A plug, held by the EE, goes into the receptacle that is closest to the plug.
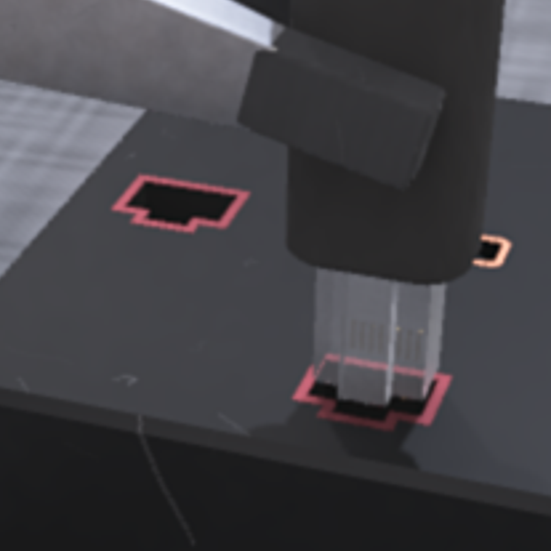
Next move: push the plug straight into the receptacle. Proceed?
Yes. It's lined up and straight, so slide it straight in.
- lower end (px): (375, 375)
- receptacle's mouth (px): (372, 387)
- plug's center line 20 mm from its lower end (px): (386, 201)
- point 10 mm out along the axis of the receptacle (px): (377, 304)
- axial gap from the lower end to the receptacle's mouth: 1.5 mm
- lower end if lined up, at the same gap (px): (373, 375)
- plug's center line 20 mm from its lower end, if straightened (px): (385, 201)
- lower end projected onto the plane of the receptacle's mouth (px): (375, 387)
